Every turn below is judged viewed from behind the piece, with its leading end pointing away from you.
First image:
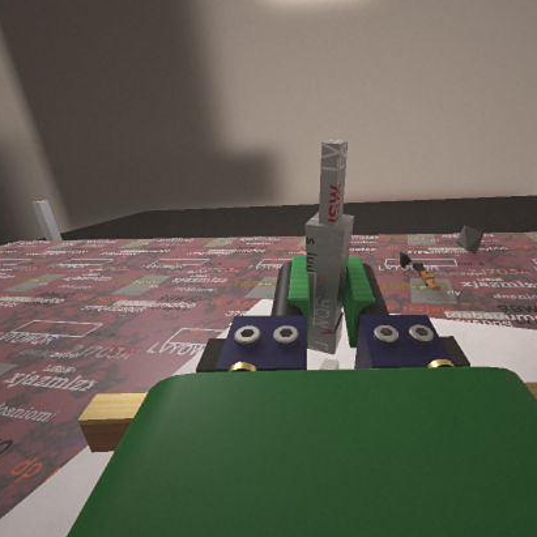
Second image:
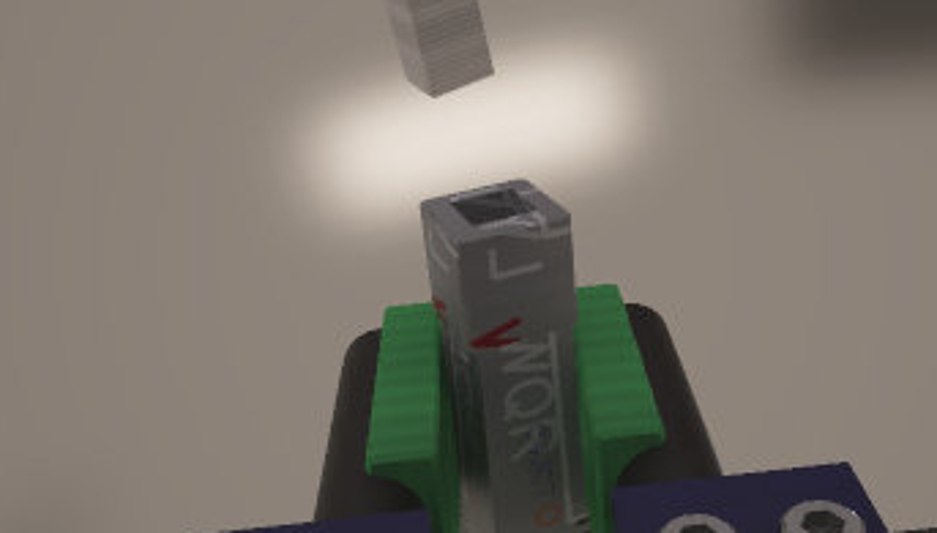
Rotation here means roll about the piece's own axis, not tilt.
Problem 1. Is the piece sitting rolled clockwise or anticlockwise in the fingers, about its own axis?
clockwise
